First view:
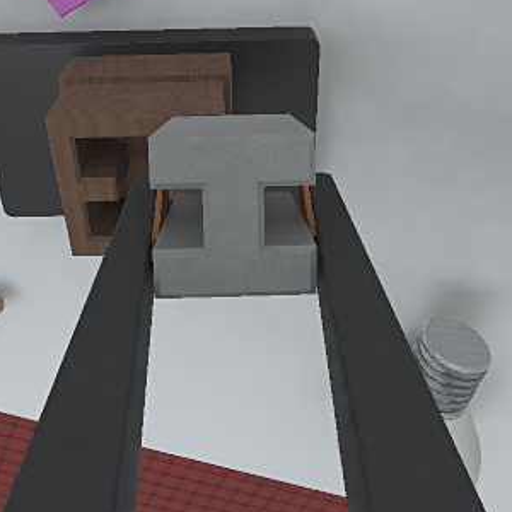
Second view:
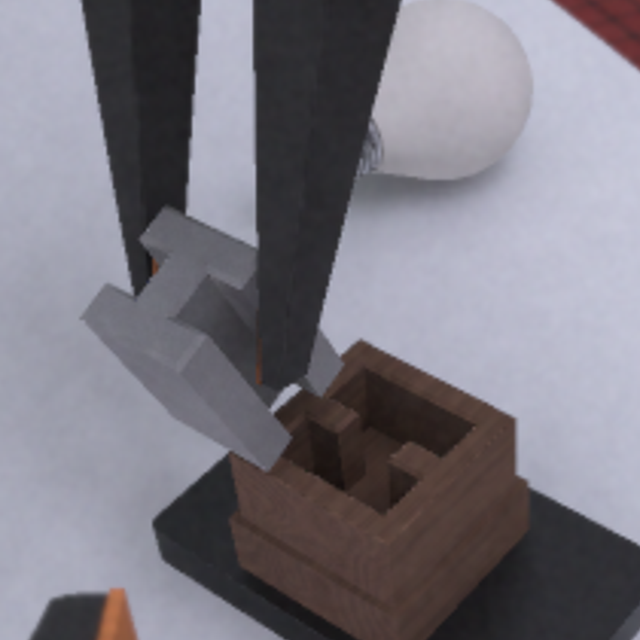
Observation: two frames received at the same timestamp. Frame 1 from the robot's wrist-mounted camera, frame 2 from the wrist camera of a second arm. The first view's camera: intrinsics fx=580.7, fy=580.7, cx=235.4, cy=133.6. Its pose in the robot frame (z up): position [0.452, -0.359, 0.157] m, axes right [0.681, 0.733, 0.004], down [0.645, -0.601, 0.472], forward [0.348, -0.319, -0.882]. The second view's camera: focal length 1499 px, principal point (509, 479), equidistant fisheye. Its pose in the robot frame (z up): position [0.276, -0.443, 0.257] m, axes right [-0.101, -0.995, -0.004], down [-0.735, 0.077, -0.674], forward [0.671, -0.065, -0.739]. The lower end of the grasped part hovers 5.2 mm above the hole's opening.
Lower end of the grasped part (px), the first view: (232, 171)
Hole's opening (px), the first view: (141, 190)
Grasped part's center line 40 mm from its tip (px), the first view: (233, 210)
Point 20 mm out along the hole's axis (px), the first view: (129, 238)
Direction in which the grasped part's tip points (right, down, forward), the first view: [-0.01, -0.11, 0.99]
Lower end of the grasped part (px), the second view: (259, 393)
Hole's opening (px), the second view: (372, 434)
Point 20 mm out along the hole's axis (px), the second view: (366, 365)
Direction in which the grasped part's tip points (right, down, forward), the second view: [0.23, 0.41, 0.88]
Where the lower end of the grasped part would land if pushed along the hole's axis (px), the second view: (262, 410)
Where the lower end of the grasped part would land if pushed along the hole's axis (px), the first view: (232, 160)

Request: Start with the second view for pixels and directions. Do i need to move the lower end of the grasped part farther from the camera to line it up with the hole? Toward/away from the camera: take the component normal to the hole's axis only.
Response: No

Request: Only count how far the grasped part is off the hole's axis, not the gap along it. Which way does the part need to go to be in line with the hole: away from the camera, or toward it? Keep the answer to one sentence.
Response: It needs to go toward the camera.

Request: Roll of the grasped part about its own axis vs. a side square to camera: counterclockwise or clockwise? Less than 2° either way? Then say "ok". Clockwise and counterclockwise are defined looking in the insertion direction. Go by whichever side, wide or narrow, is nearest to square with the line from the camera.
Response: Counterclockwise

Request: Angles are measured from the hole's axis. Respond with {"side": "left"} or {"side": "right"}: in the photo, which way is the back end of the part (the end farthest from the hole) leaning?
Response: {"side": "left"}

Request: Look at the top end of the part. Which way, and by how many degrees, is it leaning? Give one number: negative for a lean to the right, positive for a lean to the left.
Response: +16.3°

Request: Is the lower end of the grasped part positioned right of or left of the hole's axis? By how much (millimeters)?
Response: Left, 22.8 mm

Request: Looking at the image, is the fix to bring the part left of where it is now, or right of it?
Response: The fix is to bring it right.

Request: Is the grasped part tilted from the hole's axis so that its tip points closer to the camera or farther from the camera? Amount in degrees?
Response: Farther, 14.8°

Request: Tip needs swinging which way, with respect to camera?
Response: Toward the camera.

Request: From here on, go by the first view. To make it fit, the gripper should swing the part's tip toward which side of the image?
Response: Left
